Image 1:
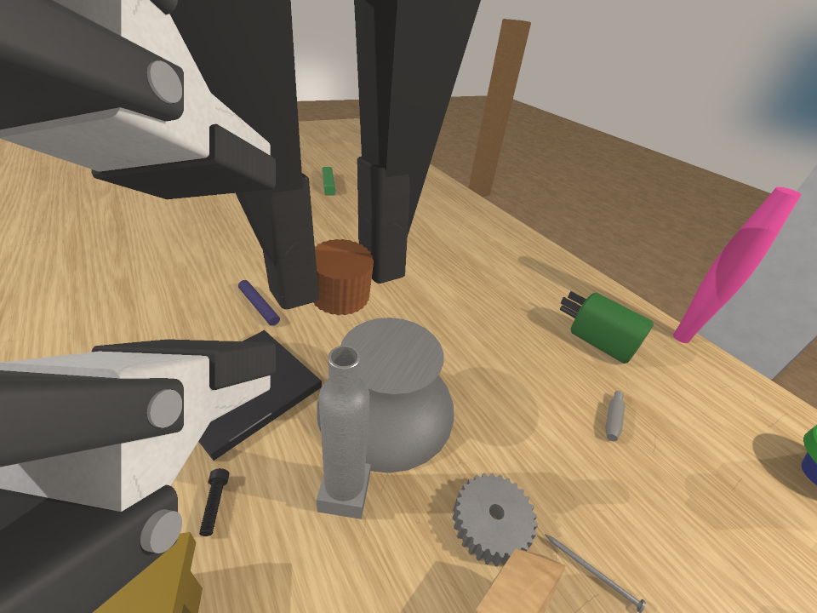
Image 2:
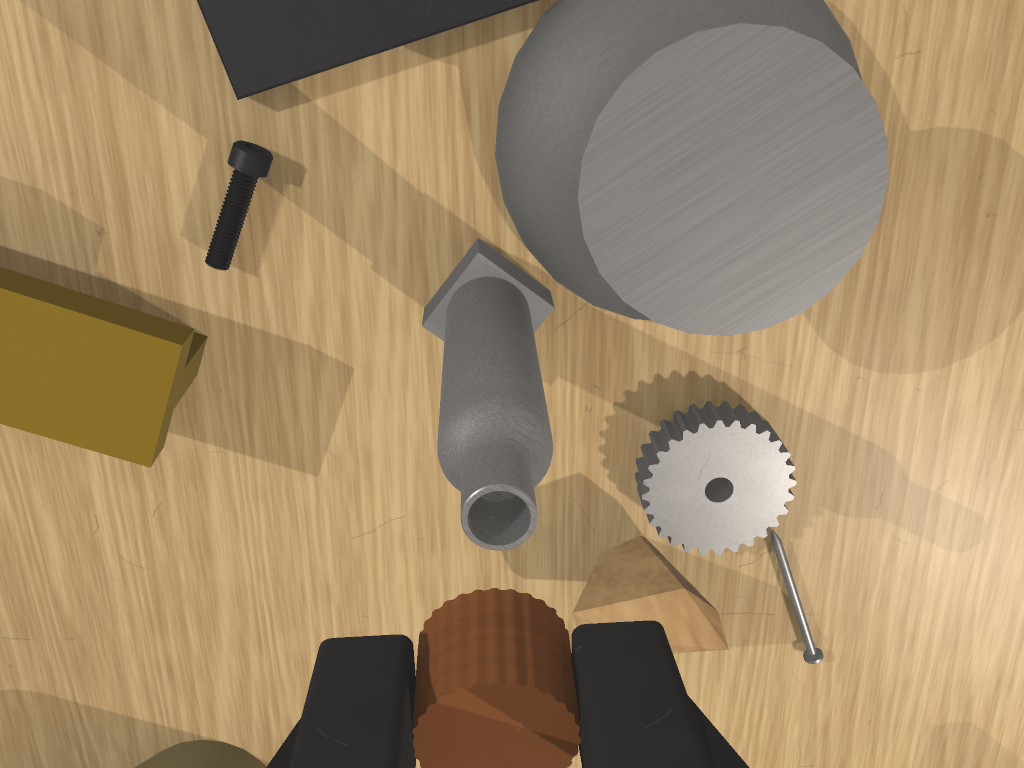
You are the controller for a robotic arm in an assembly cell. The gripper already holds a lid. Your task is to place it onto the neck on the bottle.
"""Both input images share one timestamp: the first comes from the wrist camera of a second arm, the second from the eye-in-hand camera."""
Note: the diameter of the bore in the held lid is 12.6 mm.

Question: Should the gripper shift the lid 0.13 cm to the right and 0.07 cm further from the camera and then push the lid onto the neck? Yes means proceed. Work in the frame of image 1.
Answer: No. Tilt the lid's back end 2° to the left and 6° further from the camera, pivoting on its leading end. Then make that move, and slide it straight on.
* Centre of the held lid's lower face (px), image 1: (340, 293)
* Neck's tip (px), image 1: (344, 356)
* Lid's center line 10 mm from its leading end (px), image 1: (341, 269)
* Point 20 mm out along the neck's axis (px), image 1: (344, 314)
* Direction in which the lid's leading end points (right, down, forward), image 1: [-0.15, 0.70, 0.70]
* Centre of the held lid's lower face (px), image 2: (494, 645)
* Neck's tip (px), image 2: (499, 518)
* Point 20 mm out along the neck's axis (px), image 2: (503, 598)
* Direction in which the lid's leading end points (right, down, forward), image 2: [-0.03, -0.50, 0.86]
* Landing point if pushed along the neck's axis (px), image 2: (489, 519)
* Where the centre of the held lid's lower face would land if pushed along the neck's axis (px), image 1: (340, 357)
